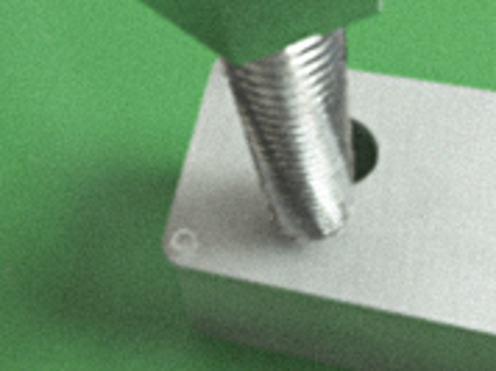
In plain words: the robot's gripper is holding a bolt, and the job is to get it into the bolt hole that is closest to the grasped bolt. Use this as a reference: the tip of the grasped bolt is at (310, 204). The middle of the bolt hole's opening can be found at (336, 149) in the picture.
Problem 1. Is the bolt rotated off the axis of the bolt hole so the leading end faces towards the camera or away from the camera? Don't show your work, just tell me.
away
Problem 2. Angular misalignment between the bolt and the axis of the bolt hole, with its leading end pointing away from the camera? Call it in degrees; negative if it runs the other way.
5.5
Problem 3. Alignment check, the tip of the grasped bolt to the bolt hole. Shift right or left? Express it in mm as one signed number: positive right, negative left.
3.8
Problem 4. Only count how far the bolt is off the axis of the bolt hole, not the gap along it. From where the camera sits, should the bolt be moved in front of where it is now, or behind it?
behind
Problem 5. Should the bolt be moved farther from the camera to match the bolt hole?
Yes
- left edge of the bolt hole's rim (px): (294, 142)
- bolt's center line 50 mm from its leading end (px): (291, 99)
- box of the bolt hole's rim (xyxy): [293, 114, 379, 186]
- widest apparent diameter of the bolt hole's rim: 86 px
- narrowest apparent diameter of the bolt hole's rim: 72 px
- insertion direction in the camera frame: [0.09, 0.52, 0.85]
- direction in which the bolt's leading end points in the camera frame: [0.22, 0.45, 0.86]
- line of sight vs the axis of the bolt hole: 30.6°
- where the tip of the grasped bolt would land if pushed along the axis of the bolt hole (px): (309, 212)
